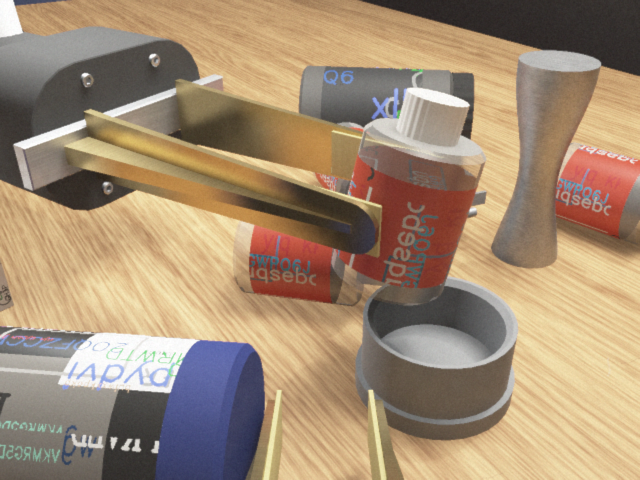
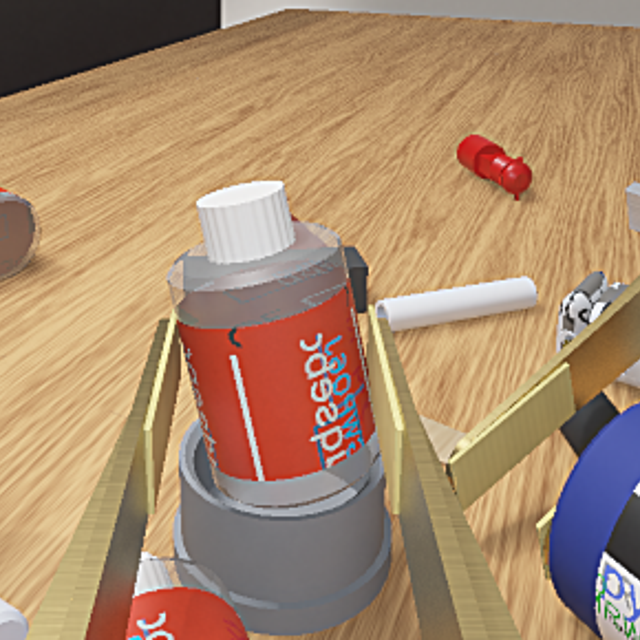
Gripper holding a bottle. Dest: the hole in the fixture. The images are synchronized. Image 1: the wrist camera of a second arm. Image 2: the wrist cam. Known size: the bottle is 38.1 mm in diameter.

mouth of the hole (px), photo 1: x=439, y=317
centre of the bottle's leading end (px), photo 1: x=385, y=278
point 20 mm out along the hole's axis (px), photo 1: x=445, y=266
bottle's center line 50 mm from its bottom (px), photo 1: x=427, y=134
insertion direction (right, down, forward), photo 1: [0.00, 0.86, 0.51]
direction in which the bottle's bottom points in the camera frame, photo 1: [-0.21, 0.89, 0.41]
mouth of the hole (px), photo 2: x=282, y=448
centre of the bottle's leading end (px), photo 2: x=298, y=461
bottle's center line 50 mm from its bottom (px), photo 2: x=251, y=246
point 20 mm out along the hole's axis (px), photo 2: x=282, y=375
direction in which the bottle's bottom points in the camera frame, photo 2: [0.21, 0.97, 0.12]
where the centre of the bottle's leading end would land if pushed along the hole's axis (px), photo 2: x=298, y=501
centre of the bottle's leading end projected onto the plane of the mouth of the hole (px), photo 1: x=384, y=303

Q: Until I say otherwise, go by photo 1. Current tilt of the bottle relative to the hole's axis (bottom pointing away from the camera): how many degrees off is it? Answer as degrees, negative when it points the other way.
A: -8.2

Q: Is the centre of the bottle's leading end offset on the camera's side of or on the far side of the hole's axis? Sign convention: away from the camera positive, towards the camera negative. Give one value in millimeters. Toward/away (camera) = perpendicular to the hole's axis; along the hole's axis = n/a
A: 4.8

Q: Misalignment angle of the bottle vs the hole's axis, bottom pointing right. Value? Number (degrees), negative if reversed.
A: -11.0

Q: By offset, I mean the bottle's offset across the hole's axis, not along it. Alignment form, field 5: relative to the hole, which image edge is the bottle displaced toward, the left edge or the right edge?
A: Left edge

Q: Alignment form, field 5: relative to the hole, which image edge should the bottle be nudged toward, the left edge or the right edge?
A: Right edge

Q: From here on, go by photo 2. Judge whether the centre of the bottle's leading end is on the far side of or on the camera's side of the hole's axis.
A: camera's side

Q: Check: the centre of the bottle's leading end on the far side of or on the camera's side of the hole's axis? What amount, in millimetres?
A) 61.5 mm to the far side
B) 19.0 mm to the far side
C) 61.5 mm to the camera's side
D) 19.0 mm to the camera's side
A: D
